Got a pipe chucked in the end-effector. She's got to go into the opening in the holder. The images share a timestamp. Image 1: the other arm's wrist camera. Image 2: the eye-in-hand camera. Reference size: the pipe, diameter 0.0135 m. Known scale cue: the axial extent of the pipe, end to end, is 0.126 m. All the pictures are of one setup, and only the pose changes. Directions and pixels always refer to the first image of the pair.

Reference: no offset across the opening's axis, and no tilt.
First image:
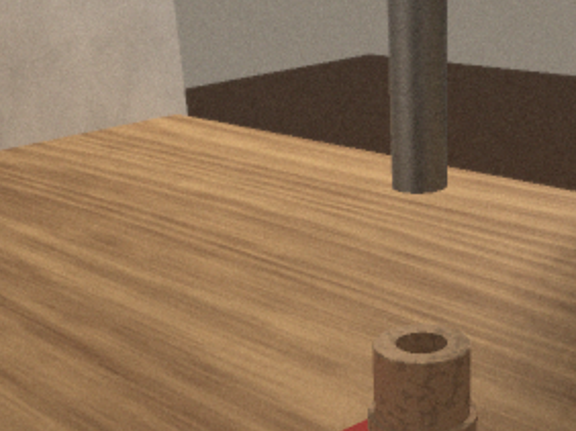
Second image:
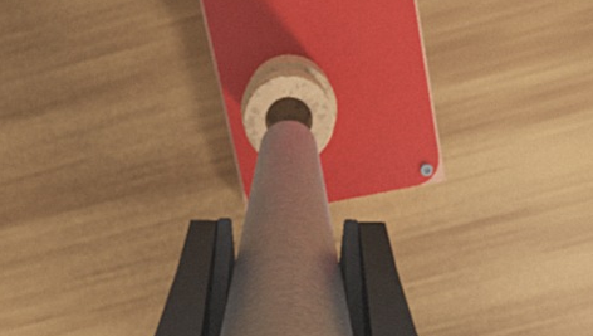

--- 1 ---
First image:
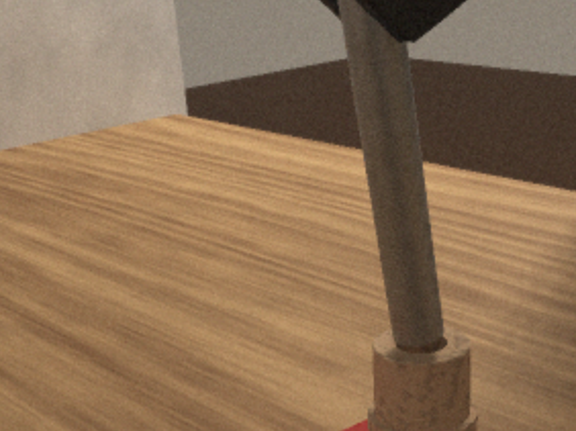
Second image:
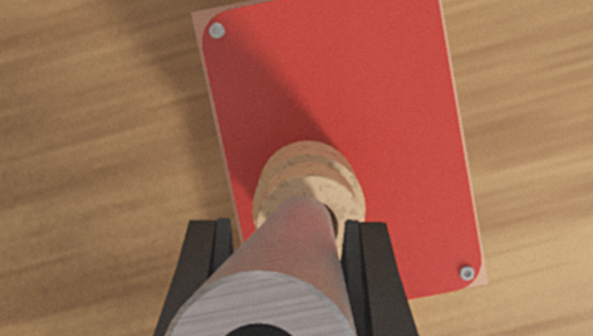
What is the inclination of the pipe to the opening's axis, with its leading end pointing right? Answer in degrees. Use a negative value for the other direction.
7

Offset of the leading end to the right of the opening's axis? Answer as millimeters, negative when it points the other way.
-0.8

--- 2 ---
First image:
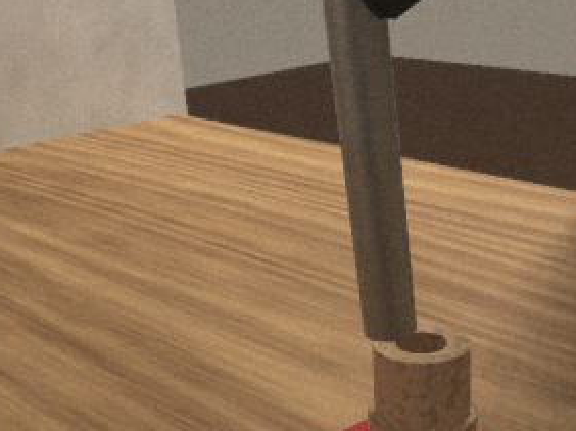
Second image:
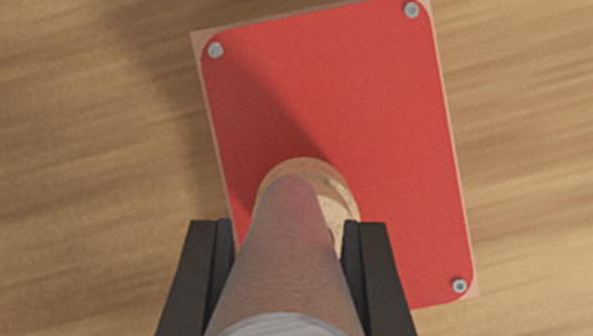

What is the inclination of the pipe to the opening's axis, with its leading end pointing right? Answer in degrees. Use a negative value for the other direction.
4

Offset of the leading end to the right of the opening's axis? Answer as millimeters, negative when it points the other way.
-8.0
